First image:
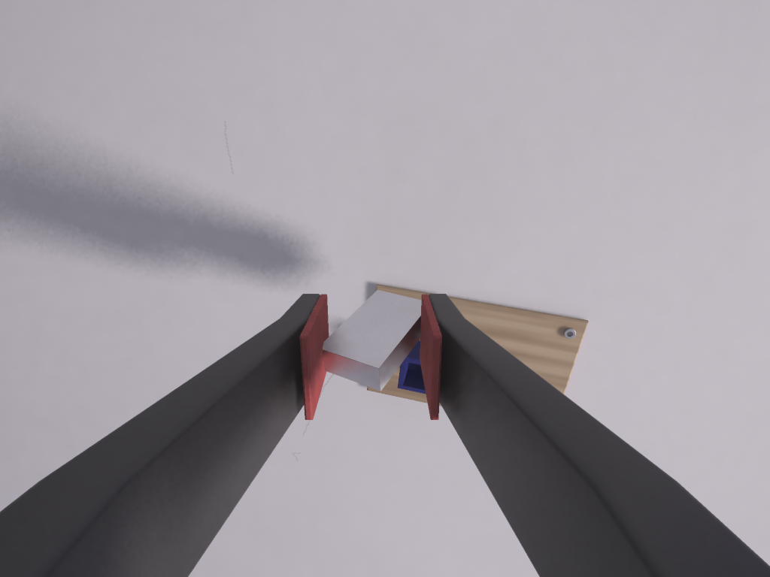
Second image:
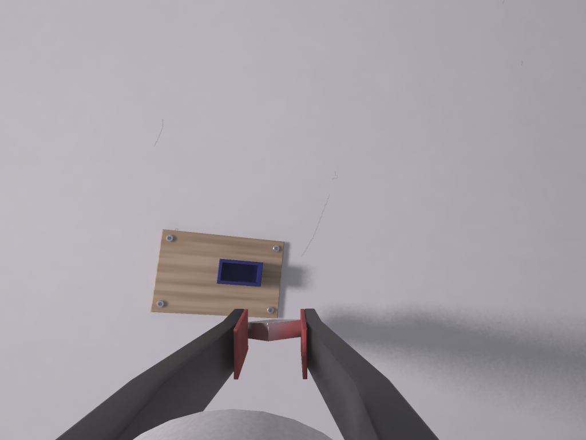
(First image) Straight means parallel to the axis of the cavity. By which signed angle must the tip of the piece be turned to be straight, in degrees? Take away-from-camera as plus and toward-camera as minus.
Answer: +13°
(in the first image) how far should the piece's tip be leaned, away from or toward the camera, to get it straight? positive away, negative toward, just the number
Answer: +13°
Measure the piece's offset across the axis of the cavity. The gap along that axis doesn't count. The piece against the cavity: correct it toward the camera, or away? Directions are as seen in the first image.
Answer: away
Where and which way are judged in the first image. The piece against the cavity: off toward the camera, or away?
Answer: toward the camera
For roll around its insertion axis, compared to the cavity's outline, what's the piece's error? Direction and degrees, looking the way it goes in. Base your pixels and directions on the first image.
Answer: Counterclockwise 6°
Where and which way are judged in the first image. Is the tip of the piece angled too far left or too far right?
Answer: Too far right
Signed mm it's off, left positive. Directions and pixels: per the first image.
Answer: 17.8 mm
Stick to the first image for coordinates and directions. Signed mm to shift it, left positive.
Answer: -17.8 mm
